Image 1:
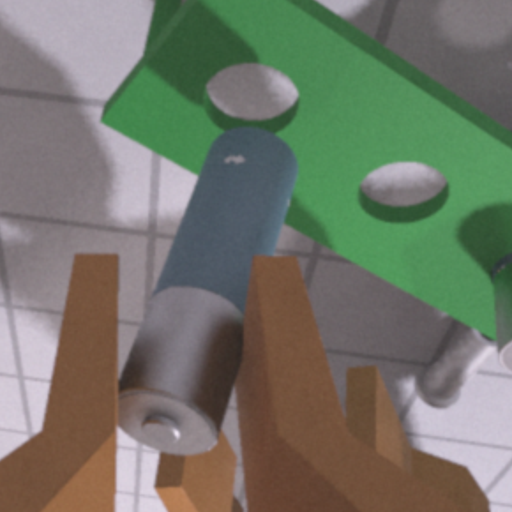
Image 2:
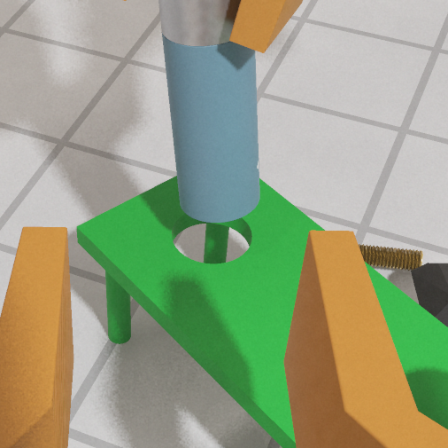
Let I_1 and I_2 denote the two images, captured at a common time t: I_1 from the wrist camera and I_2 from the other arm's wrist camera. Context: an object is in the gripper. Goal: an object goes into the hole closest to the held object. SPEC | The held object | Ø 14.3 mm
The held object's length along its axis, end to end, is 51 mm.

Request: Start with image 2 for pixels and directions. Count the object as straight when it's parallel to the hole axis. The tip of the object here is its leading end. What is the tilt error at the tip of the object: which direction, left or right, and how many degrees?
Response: Right, 7.2°

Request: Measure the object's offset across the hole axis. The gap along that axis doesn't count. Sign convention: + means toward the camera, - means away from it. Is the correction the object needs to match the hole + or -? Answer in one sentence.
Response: The correction is -.

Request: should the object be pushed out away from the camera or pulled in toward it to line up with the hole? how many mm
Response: pushed out away from the camera, 2 mm

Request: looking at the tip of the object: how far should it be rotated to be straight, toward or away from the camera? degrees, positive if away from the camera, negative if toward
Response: +5.8°

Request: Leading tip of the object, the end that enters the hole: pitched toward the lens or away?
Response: Toward the lens

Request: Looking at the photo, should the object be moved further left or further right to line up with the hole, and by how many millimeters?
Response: Further left, 1 mm
